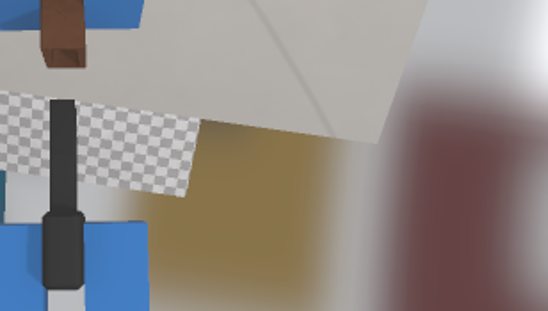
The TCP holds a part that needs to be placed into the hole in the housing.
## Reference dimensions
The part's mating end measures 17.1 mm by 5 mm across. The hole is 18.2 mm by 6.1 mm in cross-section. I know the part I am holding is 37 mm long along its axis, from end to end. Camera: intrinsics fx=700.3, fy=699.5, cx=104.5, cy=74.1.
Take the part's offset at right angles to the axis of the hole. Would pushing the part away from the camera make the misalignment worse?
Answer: No
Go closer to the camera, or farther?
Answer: Farther.
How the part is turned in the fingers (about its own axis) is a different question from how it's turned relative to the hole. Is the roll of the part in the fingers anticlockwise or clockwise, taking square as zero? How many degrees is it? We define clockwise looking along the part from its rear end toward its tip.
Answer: 0°
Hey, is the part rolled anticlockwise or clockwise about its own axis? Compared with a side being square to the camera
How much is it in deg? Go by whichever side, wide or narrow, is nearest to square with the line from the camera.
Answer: 3° anticlockwise
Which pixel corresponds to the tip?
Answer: (63, 104)
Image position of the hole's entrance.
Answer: (64, 58)
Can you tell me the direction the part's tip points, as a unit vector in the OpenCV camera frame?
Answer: [-0.02, -0.98, 0.19]
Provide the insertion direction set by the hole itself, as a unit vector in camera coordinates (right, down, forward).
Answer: [-0.02, -0.98, 0.19]
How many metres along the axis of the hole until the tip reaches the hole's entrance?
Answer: 0.0112 m
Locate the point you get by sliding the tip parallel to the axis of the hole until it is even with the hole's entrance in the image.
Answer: (63, 53)
